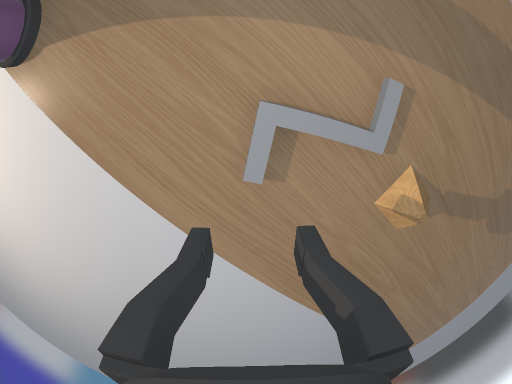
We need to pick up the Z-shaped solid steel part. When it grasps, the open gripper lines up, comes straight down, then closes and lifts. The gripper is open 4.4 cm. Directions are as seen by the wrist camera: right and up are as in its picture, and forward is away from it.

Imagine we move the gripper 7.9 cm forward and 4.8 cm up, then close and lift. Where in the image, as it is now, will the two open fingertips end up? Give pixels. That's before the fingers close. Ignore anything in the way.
(229, 166) and (280, 165)

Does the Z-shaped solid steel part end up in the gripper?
Yes
